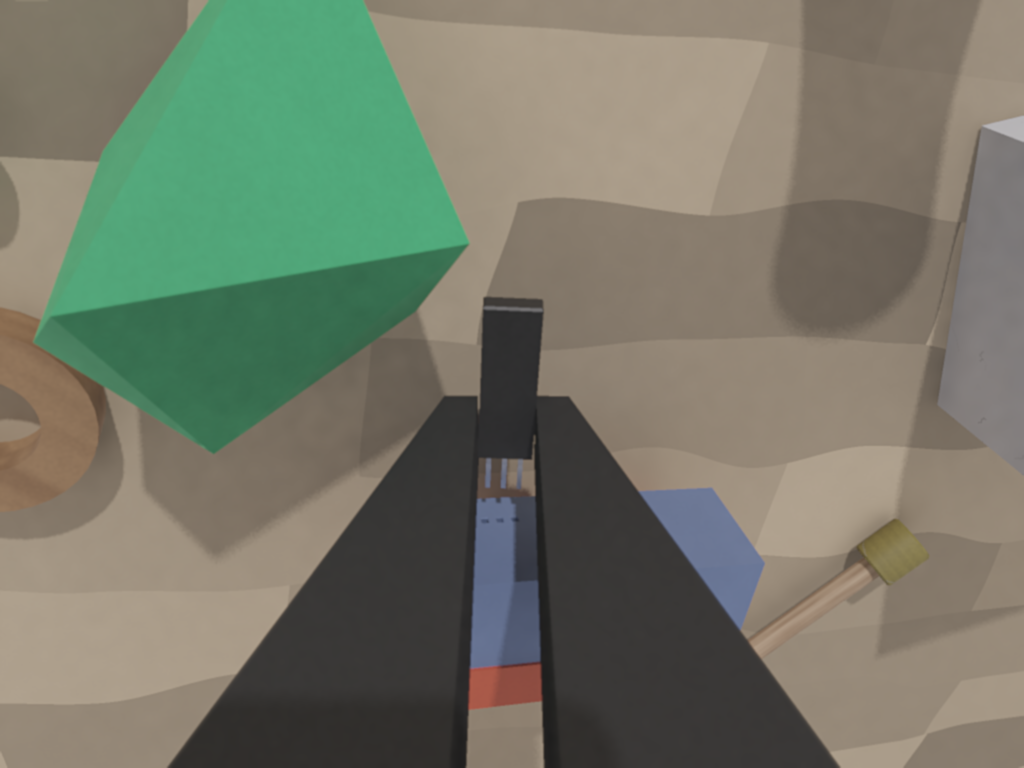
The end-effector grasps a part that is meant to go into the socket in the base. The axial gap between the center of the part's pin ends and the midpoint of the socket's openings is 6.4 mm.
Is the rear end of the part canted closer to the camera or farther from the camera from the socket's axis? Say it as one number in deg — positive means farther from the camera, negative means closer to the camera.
-4
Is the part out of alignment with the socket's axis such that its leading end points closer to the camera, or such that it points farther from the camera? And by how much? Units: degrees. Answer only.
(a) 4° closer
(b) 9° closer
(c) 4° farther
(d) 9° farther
c
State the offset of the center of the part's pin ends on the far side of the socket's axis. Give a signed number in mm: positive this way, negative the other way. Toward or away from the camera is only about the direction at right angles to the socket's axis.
+1
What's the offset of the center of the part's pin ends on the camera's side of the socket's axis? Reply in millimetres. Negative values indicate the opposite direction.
-1
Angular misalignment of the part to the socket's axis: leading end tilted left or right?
Right
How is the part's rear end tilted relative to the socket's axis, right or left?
Left
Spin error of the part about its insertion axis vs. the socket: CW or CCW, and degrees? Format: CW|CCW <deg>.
CW 14
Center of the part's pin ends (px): (503, 486)
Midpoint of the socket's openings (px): (499, 519)
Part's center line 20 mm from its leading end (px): (508, 385)
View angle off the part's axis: 50°
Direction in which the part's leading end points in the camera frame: [-0.05, 0.83, 0.55]
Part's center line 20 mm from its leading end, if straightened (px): (519, 381)
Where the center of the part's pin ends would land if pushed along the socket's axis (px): (498, 517)
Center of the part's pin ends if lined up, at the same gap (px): (504, 489)
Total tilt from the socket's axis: 6°
